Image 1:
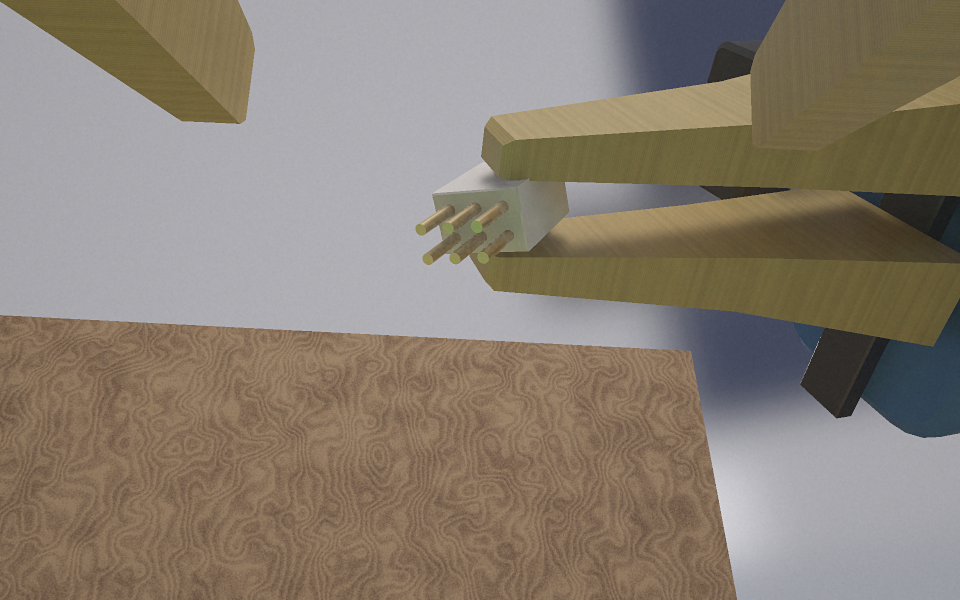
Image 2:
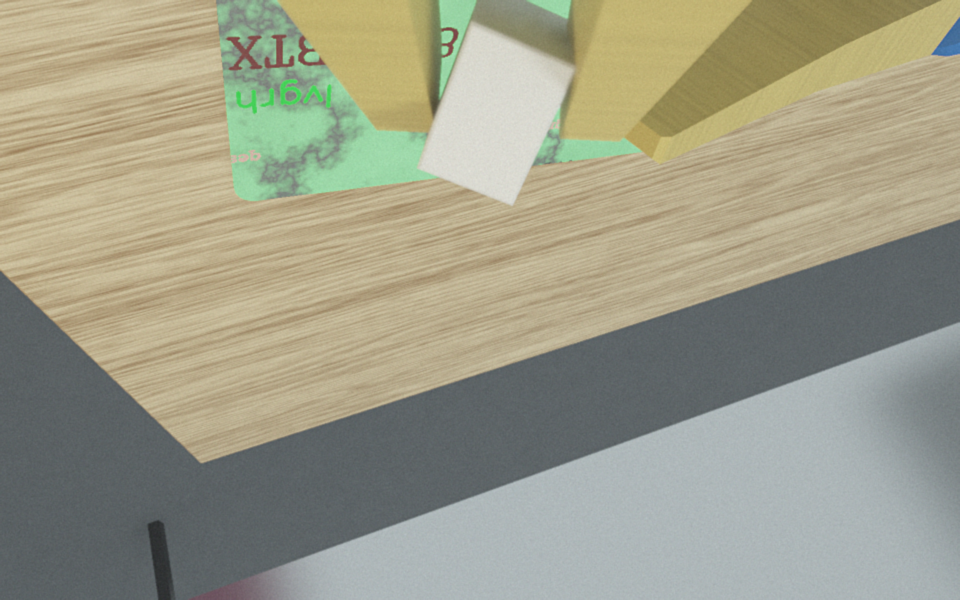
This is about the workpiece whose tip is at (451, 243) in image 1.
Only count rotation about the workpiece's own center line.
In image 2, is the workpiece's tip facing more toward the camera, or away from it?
Away
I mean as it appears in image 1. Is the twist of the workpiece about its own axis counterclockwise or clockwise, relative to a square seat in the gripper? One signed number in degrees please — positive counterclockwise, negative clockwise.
+19.8
